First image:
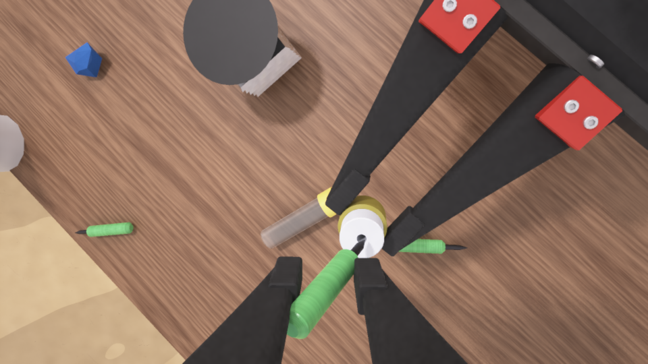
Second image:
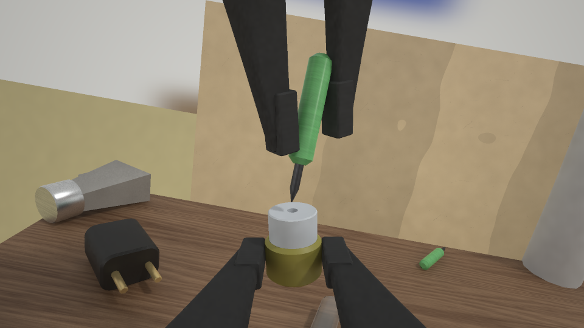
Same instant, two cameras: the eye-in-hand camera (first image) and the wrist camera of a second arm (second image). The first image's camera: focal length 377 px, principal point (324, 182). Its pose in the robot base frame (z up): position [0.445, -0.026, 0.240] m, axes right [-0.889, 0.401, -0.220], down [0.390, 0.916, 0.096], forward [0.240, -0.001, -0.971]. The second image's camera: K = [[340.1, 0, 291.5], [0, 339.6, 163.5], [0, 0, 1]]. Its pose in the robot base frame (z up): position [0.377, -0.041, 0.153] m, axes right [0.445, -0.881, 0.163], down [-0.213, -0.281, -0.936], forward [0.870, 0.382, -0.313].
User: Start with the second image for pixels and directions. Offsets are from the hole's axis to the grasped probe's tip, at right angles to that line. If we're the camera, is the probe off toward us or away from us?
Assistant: toward us
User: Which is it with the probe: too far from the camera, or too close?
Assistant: Too close to the camera, 2 mm.
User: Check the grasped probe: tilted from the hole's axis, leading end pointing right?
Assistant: no
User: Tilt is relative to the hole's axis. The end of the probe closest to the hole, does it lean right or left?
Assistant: It leans left.
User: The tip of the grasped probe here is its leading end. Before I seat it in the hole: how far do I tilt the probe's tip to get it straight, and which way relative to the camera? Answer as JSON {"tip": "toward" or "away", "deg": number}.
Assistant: {"tip": "away", "deg": 16.5}
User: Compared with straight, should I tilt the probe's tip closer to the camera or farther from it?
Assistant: Farther from the camera.
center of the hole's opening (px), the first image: (361, 238)
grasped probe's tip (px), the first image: (364, 240)
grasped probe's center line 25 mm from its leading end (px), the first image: (334, 276)
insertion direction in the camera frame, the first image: [0.12, -0.27, 0.96]
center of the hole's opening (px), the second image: (292, 210)
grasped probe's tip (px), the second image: (291, 202)
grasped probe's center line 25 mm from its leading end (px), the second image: (306, 129)
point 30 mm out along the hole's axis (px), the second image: (290, 122)
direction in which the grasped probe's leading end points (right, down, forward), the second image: [-0.20, 0.98, -0.04]
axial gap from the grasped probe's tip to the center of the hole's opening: 4 mm
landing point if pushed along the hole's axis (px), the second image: (291, 212)
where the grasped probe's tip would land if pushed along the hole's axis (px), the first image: (364, 236)
